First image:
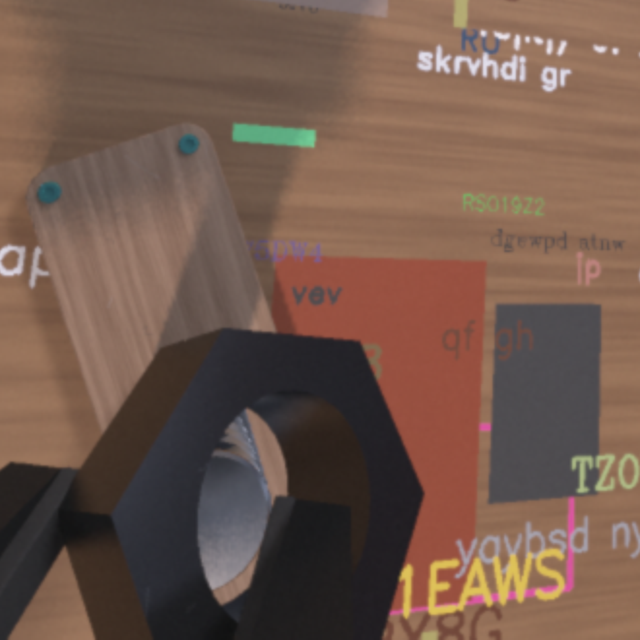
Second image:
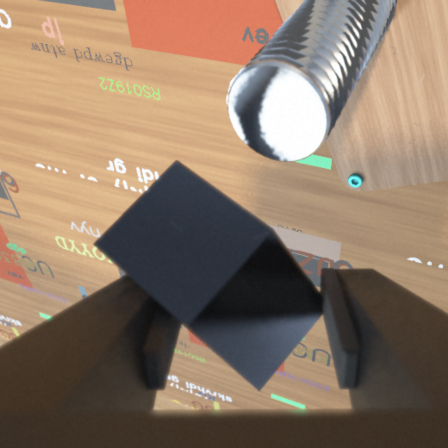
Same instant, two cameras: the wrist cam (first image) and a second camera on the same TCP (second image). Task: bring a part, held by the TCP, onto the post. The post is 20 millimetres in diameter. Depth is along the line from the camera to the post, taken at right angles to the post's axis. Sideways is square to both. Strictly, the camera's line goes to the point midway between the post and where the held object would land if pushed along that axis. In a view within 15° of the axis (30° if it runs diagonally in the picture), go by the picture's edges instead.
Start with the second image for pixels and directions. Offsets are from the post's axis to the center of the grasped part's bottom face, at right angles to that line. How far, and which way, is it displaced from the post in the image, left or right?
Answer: 6.7 mm right

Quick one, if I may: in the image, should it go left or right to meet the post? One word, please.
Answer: left

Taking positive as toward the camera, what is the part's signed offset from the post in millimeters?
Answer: -10.4 mm

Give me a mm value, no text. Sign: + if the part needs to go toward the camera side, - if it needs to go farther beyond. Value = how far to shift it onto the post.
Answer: 10.4

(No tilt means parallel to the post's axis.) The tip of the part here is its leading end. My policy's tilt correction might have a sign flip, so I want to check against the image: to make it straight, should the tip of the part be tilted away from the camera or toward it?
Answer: The tip should be tilted away from the camera.

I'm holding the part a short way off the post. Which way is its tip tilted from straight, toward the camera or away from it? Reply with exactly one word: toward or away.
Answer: toward

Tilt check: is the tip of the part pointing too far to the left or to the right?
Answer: right

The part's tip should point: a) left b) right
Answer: a

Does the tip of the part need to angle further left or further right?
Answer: Further left
